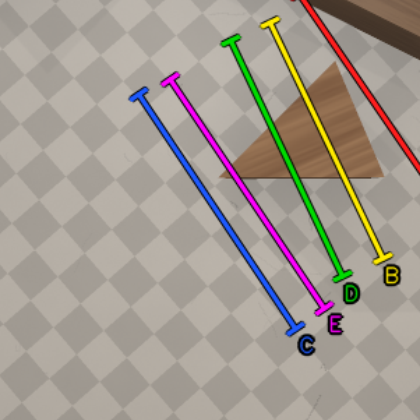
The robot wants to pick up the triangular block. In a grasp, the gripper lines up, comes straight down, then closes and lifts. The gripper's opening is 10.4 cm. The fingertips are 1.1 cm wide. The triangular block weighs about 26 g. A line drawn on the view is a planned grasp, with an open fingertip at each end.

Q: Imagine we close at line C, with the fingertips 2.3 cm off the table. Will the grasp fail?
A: Yes
